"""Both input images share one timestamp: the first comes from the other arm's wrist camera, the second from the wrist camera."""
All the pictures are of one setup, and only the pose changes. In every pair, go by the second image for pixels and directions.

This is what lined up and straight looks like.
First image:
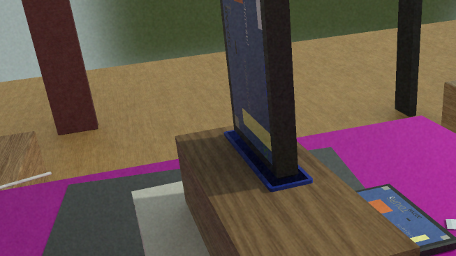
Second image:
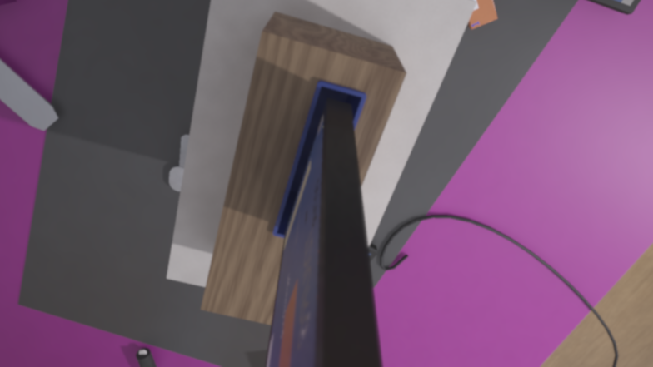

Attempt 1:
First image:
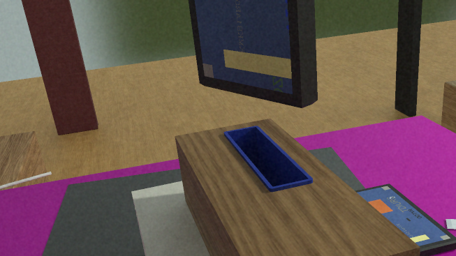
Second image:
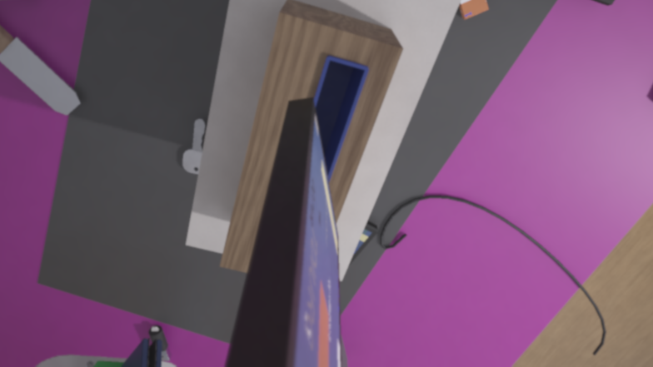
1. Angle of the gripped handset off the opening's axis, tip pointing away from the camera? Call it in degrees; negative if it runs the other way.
0
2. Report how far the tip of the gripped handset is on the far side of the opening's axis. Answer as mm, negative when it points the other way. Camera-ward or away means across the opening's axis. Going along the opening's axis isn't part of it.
1.4
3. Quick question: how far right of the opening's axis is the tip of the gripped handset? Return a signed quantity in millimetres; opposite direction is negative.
-2.7
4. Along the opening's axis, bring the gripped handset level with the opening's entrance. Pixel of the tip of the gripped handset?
(317, 139)

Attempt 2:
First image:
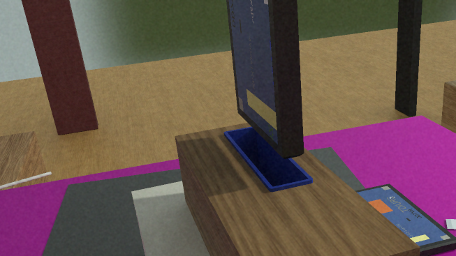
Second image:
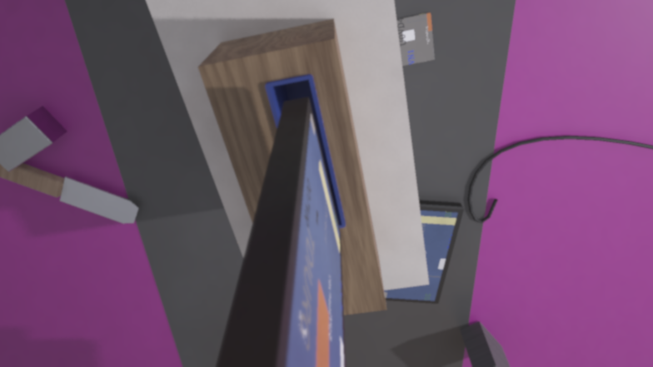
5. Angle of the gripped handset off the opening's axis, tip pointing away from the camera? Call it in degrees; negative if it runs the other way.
0
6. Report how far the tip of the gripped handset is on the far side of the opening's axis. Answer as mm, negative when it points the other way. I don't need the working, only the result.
-0.7
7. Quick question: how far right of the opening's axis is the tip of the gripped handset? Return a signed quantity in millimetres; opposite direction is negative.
2.5
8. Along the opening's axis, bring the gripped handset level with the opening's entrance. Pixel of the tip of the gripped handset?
(315, 160)
